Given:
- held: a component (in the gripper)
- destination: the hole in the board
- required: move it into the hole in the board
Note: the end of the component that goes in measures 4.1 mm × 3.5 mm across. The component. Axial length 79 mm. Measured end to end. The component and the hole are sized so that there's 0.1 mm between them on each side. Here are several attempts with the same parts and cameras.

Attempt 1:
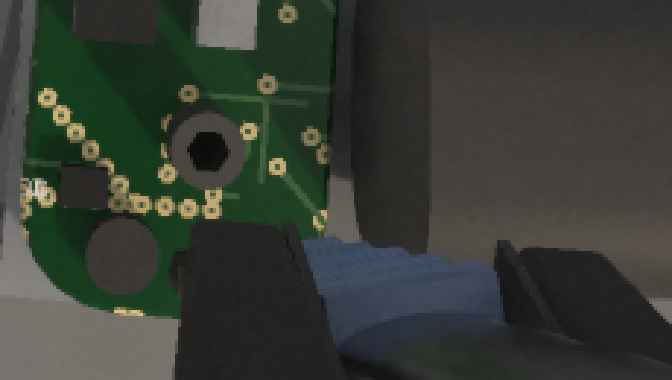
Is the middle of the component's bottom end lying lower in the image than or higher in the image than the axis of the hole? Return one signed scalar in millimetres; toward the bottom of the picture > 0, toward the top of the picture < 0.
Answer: 5

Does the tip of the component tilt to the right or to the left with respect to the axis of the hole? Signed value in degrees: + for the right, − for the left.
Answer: -9

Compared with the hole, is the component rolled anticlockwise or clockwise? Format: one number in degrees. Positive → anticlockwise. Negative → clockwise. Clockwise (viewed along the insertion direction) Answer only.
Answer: 10

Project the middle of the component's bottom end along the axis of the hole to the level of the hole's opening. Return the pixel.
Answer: (153, 199)

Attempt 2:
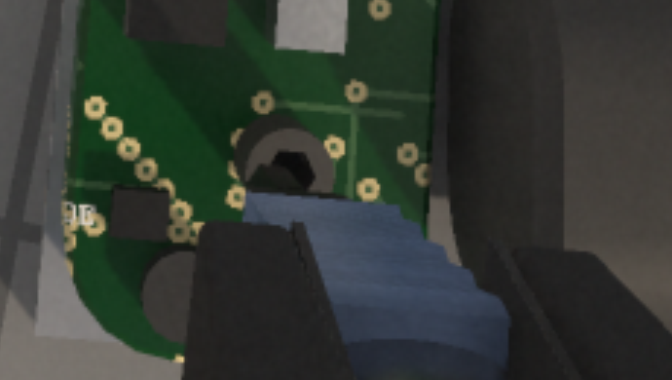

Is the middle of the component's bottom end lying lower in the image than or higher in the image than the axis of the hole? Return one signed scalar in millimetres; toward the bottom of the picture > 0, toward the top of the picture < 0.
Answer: 0

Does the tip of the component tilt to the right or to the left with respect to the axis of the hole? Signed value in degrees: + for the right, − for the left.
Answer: 0

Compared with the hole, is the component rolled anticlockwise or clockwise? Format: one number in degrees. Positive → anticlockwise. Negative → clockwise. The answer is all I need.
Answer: 0

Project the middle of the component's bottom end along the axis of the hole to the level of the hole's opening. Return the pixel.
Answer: (262, 177)

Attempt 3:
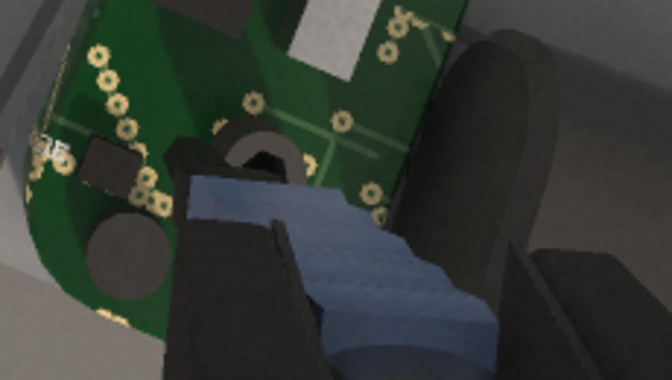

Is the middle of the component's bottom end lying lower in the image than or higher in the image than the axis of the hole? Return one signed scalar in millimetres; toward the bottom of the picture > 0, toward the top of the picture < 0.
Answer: -3

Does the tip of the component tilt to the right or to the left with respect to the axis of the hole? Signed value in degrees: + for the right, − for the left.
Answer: -6

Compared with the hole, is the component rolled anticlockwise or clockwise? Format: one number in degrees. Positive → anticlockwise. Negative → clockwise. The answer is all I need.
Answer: 16

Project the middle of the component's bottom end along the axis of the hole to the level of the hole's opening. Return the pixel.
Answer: (170, 136)

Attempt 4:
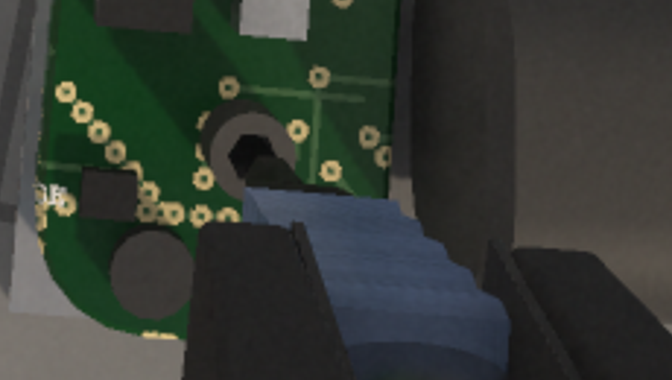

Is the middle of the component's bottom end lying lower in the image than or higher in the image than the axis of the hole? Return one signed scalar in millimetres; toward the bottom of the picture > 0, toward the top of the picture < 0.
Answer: 0

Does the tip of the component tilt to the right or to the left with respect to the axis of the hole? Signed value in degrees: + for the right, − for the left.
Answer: 0

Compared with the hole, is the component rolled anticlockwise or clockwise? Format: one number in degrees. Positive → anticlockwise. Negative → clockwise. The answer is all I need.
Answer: 0

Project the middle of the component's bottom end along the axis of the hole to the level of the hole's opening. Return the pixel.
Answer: (253, 157)

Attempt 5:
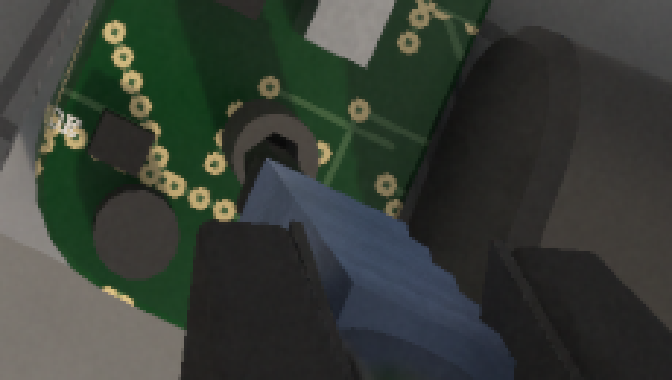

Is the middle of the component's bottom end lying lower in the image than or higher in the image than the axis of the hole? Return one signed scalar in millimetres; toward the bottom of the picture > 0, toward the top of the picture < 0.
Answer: -1

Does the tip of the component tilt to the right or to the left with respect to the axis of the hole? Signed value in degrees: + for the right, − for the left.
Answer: 0

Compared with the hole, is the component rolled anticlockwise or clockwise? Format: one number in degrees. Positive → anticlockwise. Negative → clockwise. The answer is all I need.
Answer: 0

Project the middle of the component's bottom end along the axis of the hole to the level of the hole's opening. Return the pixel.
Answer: (252, 147)

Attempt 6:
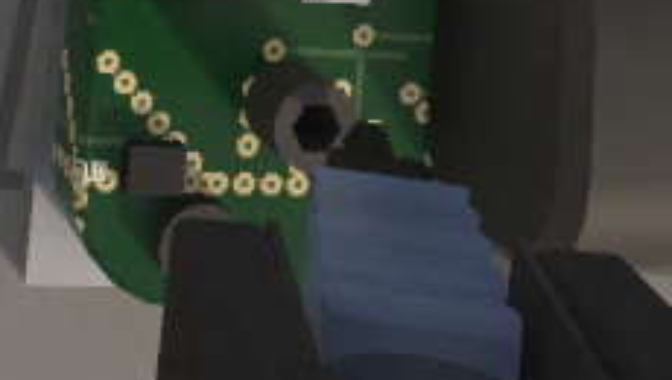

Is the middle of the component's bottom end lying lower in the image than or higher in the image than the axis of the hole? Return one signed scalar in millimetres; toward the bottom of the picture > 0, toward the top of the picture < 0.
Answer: 1

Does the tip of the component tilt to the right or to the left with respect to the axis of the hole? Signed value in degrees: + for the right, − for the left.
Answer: 21

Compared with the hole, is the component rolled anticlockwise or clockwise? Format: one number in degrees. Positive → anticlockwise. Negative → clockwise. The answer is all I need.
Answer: 0

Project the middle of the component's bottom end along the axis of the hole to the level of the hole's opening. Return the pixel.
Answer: (354, 134)

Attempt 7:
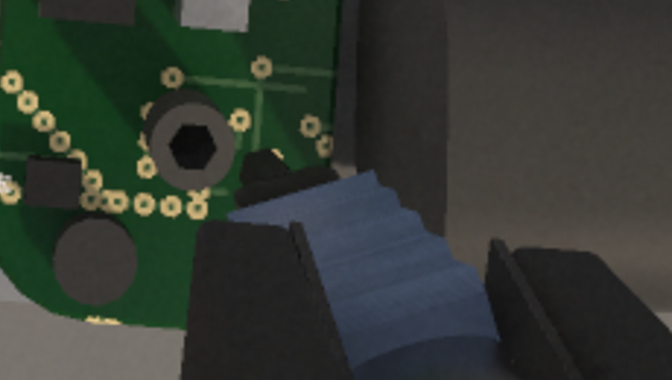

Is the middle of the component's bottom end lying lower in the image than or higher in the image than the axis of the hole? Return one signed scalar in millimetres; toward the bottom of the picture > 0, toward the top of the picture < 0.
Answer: 0

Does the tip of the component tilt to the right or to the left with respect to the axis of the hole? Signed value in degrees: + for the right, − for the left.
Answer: -1

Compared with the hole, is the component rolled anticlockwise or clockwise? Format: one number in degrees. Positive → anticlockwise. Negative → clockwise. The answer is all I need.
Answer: 21

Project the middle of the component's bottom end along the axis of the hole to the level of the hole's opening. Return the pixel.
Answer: (243, 143)
